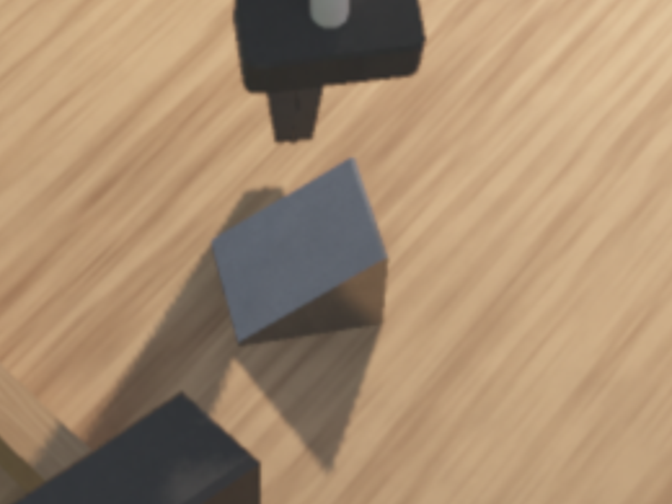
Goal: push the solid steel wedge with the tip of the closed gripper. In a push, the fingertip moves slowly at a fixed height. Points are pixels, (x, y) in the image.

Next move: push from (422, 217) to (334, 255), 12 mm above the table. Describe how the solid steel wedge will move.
It slides along with almost no turn.
